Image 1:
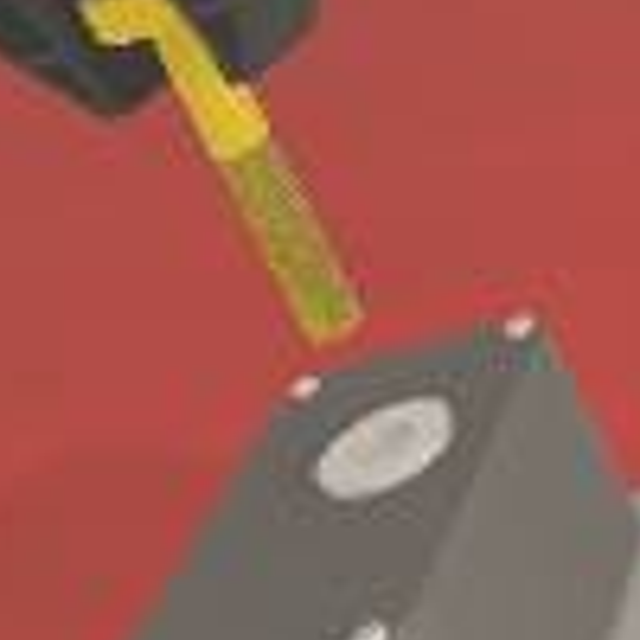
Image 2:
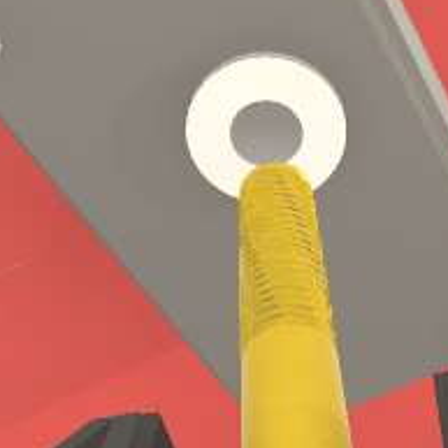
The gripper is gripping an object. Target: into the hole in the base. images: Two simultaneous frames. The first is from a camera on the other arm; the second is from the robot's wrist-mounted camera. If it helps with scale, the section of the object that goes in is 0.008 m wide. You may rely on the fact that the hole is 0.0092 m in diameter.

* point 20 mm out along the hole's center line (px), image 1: (313, 320)
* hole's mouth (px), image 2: (266, 134)
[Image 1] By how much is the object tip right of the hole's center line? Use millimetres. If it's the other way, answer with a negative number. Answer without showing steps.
+2.1
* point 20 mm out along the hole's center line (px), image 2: (264, 218)
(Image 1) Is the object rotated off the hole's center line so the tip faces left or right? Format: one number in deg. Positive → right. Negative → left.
-2
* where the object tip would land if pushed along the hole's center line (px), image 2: (275, 121)
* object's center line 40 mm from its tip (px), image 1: (194, 52)
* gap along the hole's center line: 18.0 mm
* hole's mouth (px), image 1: (382, 442)
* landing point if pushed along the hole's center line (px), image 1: (396, 435)
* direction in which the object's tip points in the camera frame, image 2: [-0.08, -0.58, 0.81]
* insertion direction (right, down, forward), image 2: [-0.03, -0.59, 0.81]
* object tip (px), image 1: (335, 325)
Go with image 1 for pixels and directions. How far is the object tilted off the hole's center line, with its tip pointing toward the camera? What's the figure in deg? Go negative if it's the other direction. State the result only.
-2
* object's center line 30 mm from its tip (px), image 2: (291, 383)
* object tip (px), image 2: (275, 194)
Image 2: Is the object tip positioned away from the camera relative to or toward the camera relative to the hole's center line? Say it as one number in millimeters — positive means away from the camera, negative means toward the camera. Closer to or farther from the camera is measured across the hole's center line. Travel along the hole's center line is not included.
-1.8
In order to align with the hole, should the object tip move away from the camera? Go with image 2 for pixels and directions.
yes
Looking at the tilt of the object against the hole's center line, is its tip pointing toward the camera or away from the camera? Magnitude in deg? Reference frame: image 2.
away, 1°
